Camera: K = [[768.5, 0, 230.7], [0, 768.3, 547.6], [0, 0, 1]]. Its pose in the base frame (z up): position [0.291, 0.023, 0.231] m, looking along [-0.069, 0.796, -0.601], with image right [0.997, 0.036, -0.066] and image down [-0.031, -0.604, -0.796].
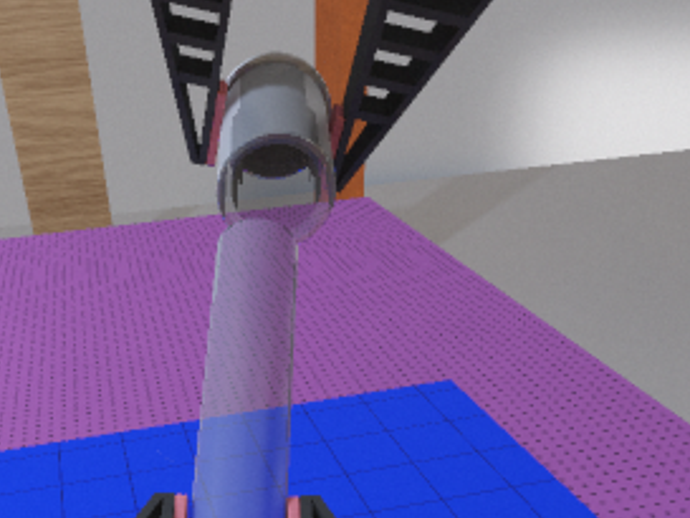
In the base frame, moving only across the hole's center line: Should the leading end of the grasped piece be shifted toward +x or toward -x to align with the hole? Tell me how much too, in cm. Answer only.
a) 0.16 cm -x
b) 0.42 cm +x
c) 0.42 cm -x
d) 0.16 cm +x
b
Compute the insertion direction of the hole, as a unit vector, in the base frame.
[0.00, 0.97, 0.24]
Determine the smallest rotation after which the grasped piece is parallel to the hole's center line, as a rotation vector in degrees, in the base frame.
[-15, -1, 4]
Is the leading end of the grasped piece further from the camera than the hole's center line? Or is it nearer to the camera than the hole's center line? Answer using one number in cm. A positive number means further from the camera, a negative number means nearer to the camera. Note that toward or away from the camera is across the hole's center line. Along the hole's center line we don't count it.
0.52
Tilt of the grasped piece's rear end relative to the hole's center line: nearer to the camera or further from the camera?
Further
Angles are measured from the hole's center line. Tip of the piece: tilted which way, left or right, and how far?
4° to the right
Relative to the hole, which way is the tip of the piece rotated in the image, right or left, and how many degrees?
Right, 4 degrees
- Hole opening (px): (276, 194)
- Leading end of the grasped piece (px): (257, 247)
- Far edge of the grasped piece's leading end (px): (259, 273)
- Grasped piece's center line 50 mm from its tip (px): (243, 451)
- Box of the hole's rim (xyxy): [231, 147, 321, 236]
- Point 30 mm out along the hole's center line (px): (279, 270)
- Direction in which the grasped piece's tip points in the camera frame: [0.07, -0.91, 0.41]
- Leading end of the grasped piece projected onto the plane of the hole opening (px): (257, 218)
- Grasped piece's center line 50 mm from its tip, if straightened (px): (258, 403)
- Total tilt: 15°
